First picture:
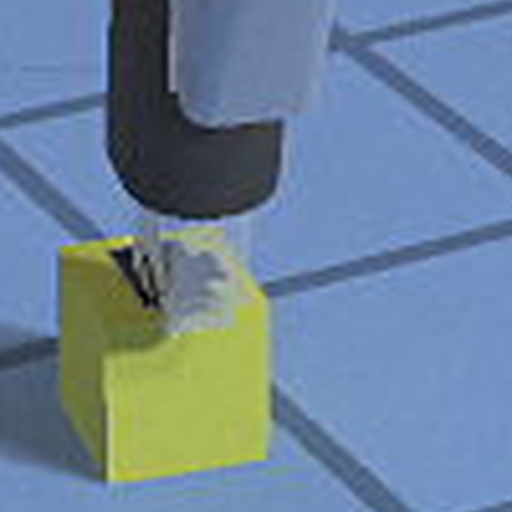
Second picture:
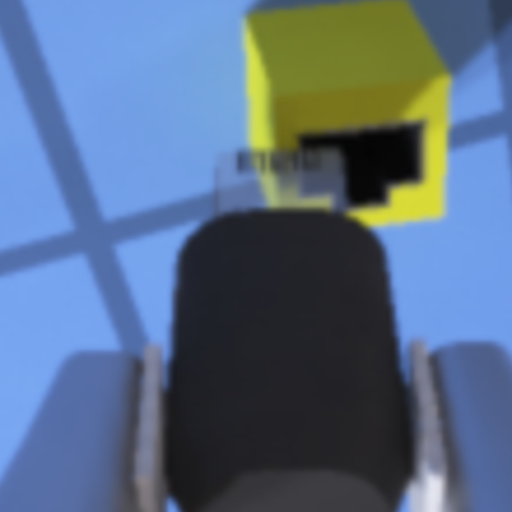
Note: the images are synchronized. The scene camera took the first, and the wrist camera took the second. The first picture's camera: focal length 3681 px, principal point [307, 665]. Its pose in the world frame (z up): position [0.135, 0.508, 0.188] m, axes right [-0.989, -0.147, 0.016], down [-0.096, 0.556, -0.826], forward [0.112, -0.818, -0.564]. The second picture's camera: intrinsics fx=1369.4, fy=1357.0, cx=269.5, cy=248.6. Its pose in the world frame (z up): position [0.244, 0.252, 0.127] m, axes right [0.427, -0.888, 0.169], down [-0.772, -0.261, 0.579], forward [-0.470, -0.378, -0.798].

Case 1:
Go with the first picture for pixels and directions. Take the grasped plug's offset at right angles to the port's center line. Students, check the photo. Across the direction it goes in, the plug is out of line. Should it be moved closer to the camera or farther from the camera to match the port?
Farther

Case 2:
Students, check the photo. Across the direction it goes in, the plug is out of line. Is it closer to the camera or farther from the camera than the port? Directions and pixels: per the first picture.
Closer

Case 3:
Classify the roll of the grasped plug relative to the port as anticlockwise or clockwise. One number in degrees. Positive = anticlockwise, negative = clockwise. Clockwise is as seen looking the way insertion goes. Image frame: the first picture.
-1

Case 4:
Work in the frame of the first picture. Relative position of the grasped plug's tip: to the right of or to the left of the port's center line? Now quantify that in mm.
Right, 2 mm

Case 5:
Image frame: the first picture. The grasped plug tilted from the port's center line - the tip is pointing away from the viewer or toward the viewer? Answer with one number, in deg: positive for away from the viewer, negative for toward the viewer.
8

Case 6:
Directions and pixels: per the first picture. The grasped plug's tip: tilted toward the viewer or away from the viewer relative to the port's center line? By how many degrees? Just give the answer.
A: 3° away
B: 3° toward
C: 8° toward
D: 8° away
D

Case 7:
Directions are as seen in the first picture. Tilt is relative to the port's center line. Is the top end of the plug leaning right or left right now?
Right

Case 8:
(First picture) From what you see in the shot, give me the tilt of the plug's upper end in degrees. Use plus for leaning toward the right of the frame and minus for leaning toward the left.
3°
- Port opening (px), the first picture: [161, 274]
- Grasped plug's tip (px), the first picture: [183, 296]
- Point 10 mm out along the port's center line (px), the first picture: [160, 181]
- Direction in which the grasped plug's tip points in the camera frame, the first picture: [-0.07, 0.73, 0.68]
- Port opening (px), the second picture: [361, 159]
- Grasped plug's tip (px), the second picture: [278, 177]
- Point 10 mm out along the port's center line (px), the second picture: [386, 216]
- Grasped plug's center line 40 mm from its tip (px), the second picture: [289, 486]
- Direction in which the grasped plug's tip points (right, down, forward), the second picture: [-0.01, -0.60, 0.80]
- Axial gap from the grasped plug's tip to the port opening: 2 mm
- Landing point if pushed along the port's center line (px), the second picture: [274, 166]
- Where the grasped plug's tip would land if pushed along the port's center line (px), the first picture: [183, 315]
